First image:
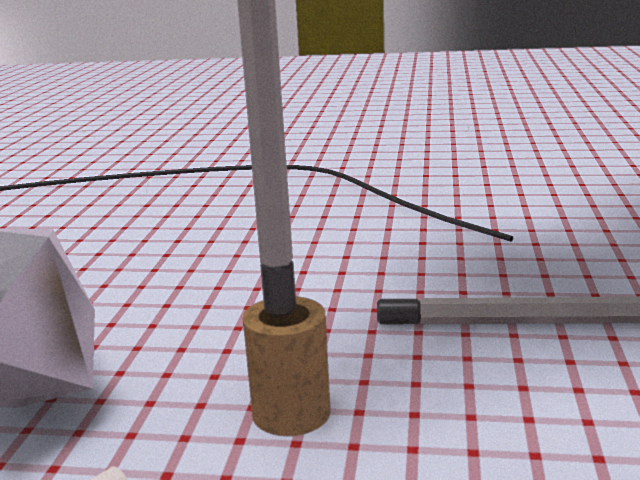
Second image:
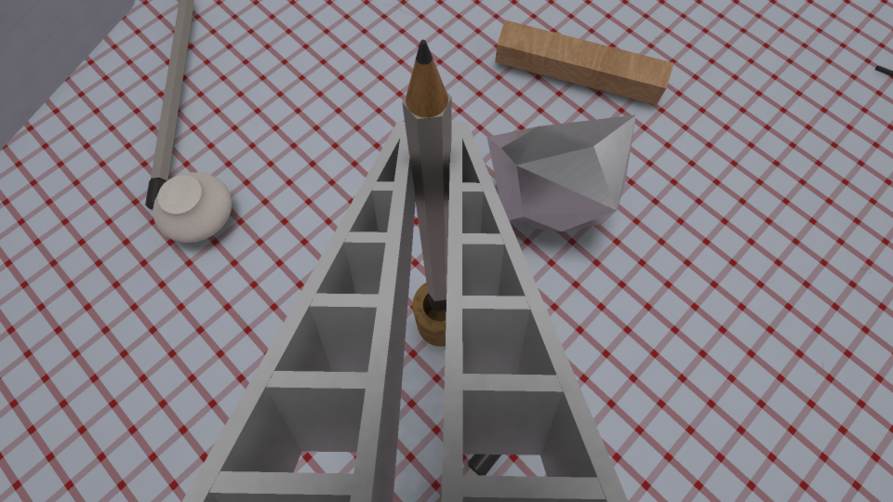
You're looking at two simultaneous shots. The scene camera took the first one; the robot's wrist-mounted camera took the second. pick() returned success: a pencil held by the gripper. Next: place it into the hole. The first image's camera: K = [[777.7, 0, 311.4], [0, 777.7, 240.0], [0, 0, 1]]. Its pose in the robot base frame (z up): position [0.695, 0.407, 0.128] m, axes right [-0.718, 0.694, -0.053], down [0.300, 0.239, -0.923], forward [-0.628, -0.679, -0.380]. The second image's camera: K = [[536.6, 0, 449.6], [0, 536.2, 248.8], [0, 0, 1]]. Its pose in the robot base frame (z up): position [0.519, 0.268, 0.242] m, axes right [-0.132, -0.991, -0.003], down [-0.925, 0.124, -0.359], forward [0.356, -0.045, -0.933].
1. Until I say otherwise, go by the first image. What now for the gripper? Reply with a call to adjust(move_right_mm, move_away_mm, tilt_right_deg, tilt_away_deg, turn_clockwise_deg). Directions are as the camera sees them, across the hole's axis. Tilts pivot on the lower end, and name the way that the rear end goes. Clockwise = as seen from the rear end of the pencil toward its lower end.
adjust(0.8, 0.5, 0, 0, 0)
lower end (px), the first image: [280, 310]
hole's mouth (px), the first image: [284, 314]
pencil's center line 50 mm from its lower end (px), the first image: [266, 125]
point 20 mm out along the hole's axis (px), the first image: [278, 245]
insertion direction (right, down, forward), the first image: [0.05, 0.92, 0.38]
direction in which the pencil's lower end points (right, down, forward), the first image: [0.05, 0.92, 0.38]
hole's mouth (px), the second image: [439, 304]
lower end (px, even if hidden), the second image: [439, 301]
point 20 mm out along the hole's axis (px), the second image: [438, 290]
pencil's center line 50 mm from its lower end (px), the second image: [437, 258]
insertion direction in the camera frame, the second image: [0.00, 0.36, 0.93]
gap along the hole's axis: 2 mm
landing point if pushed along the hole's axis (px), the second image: [439, 302]
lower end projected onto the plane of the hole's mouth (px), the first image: [280, 315]
